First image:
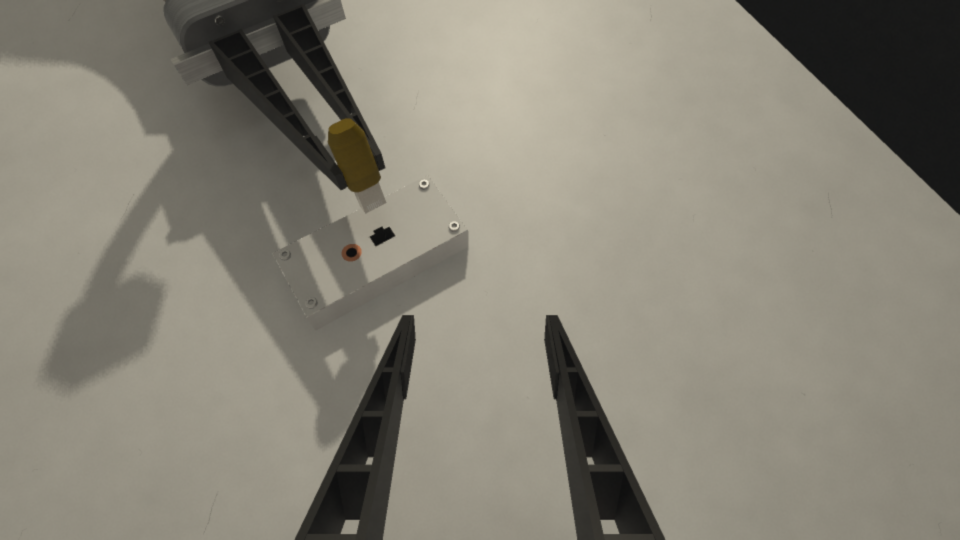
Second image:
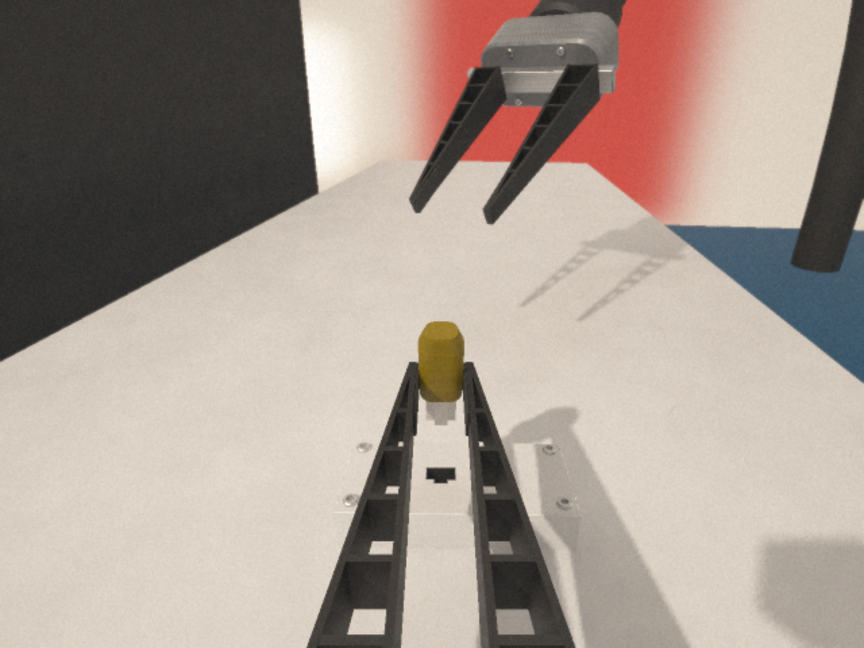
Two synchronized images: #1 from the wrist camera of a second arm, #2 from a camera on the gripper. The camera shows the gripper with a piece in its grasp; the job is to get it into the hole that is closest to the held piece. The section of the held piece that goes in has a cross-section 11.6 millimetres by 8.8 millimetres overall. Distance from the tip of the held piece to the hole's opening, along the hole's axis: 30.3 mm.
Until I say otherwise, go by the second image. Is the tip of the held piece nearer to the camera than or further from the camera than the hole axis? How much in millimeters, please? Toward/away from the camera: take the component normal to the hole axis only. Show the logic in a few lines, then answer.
The second image: leading end at x=440, y=414, hole at x=440, y=473
The first image: leading end at x=373, y=205, hole at x=382, y=236
Let g be the gap along the axis, d the offset away from the second image's camera, and s the offset to the right in the second image
s ≈ 0.0 mm
In the second image it looks 22.7 mm out along the axis: 0.75 g + 0.66 d = 22.7
In the first image it looks 15.9 mm out along the axis: 0.52 g - 0.82 d - 0.22 s = 15.9
Solving: g = 30.4 mm, d = -0.1 mm
Final answer: 0.1 mm nearer

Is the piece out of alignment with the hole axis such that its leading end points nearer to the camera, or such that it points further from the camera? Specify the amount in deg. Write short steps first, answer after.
If it were straight, the piece would be seen about 55° from end-on
It's seen about 37° from end-on
Its tail end leans 55 - 37 = 18° nearer to the camera, so its leading end points further from the camera
Final answer: 18° further
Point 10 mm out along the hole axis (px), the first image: x=379, y=226
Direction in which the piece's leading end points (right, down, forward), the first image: [0.16, 0.65, 0.74]
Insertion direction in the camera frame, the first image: [-0.01, 0.45, 0.89]
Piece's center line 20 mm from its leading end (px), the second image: x=441, y=381
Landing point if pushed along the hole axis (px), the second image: x=440, y=473
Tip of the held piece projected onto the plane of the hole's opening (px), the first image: x=382, y=236

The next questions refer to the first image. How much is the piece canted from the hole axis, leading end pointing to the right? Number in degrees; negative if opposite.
+5

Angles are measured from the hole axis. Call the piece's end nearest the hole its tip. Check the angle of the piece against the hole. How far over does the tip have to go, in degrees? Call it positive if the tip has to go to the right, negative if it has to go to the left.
-5°
